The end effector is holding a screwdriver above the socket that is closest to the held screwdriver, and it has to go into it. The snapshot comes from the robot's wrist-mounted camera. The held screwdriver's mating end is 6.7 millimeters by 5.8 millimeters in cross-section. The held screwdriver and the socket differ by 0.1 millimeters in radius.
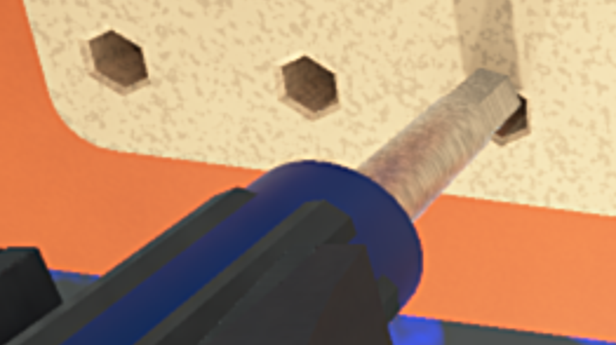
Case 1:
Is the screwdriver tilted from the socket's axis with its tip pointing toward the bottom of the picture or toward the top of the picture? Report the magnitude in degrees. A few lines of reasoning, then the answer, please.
Tip at (492, 94)
30 mm back along its center line: (381, 198)
If it were straight, that would be at (378, 206)
The difference has a component of 7.8 px toward the top of the picture
At about 10.39 px/mm, that's 7.8 / 10.39 = 0.8 mm
Its rear end leans asin(0.8 / 30) = 2° that way, so its tip points toward the bottom of the picture
Final answer: down, 2°
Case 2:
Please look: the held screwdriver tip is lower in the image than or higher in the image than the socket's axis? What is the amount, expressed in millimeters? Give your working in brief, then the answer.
Tip at (492, 94), socket at (498, 111)
Gap along the axis ≈ 0.6 mm
Pushed straight in, it lands at (494, 92)
Its miss has a component of 19.6 px toward the top of the picture
Scale that way ≈ 8.52 px/mm
Offset = 19.6 / 8.52 = 2.3 mm
Final answer: higher, 2.3 mm
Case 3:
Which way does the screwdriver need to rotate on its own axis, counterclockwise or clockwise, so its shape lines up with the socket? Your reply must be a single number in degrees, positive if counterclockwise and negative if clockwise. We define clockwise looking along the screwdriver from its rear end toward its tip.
-20
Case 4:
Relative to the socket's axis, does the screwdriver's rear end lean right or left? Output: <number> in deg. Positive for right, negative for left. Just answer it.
1
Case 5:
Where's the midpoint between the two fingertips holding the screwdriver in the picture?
(205, 340)
